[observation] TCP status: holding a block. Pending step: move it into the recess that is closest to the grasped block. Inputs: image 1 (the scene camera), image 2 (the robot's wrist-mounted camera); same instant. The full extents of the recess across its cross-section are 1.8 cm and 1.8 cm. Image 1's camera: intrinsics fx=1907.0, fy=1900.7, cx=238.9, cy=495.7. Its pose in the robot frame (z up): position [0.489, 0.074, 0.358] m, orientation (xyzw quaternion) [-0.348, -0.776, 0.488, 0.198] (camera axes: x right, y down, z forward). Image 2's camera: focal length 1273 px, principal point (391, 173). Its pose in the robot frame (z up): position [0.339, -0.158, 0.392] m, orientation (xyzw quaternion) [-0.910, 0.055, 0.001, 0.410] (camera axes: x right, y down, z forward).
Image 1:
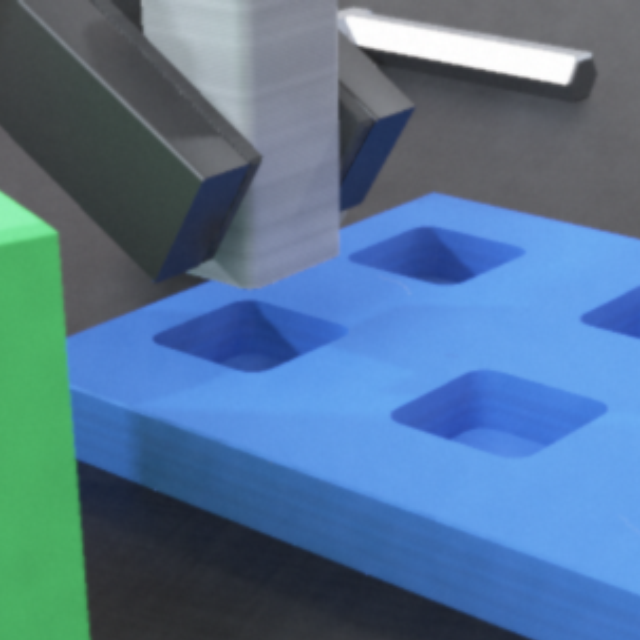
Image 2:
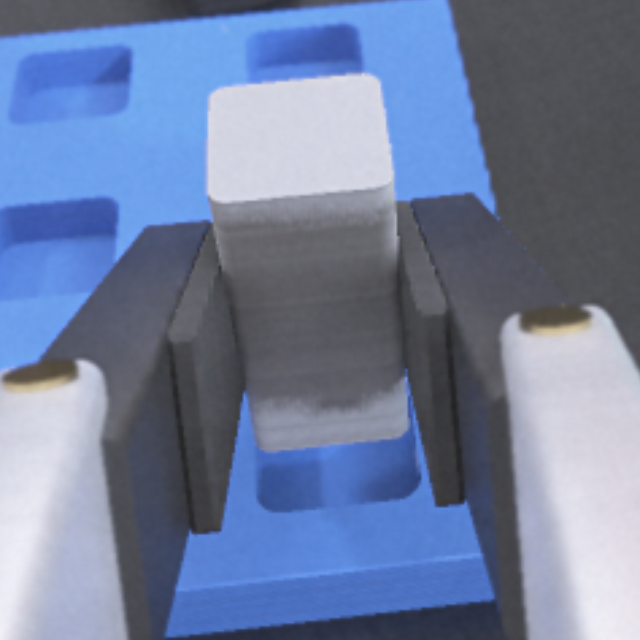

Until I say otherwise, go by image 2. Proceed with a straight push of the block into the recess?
Yes. It's lined up and straight, so push it straight in.
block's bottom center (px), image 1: (247, 257)
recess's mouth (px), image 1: (250, 334)
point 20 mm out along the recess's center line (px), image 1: (245, 170)
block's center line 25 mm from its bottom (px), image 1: (240, 42)
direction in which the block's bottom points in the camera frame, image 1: [0.03, 0.89, 0.45]
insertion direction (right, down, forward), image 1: [0.03, 0.89, 0.45]
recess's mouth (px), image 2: (334, 437)
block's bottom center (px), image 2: (328, 384)
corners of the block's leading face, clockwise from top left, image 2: (251, 335), (394, 320), (410, 437), (254, 454)
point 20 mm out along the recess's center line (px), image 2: (319, 317)
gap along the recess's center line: 9.5 mm
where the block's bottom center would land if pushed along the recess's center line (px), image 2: (334, 438)
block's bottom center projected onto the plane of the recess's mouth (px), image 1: (250, 334)
